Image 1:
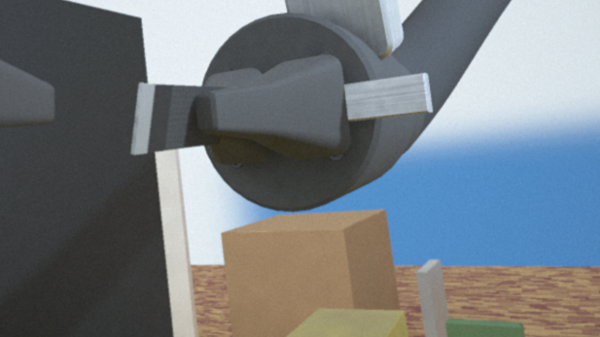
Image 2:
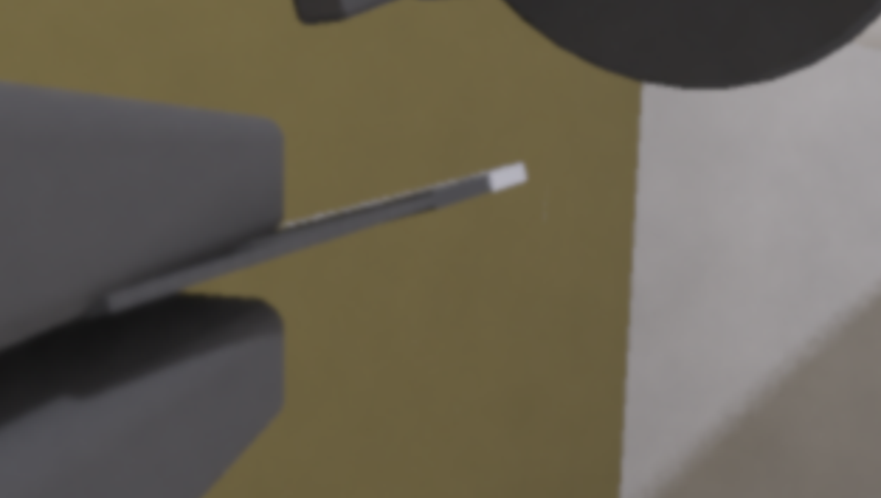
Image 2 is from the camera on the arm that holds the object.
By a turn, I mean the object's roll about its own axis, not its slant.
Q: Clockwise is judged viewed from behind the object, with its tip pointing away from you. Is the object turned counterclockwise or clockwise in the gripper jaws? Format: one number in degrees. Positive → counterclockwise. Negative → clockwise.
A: 16

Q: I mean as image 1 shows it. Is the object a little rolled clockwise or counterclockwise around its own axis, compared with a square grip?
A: Clockwise

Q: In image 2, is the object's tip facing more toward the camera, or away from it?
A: Away

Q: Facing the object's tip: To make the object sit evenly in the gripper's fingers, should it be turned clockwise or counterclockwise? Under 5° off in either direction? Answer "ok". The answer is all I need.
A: Counterclockwise
